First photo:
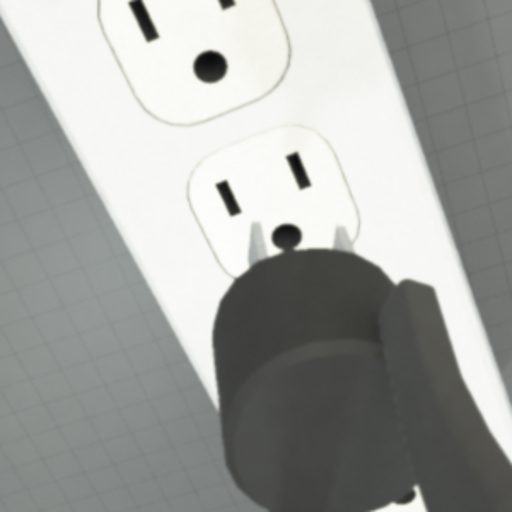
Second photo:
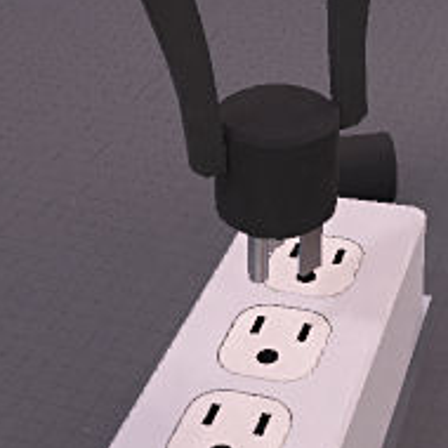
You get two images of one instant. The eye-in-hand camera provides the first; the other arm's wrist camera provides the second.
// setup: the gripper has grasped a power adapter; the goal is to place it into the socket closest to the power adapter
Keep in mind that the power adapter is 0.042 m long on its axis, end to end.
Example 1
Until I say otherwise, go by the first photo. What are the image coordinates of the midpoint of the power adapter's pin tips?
(291, 270)

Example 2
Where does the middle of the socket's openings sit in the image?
(274, 209)

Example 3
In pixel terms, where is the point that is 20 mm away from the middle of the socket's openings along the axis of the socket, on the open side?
(283, 271)

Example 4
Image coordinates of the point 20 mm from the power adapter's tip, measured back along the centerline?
(309, 341)

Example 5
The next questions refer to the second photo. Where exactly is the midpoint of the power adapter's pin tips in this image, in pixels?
(276, 268)

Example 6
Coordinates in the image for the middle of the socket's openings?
(274, 341)

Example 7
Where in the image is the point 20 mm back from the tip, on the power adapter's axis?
(276, 198)

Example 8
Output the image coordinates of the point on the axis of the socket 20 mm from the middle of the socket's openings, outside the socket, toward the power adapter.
(269, 279)

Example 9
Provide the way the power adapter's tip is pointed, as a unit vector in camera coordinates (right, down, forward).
[-0.01, 0.77, 0.64]

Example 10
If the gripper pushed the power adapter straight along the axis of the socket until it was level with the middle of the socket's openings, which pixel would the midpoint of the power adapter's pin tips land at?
(281, 339)

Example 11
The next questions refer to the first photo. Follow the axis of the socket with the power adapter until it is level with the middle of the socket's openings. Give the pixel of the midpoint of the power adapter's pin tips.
(280, 200)

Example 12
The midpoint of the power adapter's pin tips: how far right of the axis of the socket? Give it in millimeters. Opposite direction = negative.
1.2

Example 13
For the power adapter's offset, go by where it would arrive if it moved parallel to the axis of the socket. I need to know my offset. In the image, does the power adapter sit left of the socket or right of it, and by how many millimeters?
Right of it, 1.2 mm

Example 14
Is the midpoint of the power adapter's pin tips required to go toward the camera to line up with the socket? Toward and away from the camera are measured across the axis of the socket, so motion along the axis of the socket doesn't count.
no

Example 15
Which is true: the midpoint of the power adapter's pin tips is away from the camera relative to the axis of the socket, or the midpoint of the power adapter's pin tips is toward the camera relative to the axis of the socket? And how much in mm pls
toward, 1.6 mm

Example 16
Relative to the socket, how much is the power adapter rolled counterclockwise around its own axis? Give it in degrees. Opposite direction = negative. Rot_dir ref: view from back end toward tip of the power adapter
-28

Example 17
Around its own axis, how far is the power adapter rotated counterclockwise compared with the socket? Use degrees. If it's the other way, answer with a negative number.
-28

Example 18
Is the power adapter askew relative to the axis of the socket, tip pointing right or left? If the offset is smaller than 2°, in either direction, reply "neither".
left

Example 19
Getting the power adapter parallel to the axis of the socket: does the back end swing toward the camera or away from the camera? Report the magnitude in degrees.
away, 2°

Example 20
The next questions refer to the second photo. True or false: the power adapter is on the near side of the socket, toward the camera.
False

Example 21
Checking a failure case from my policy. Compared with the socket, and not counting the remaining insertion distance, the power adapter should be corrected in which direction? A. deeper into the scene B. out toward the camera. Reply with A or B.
B
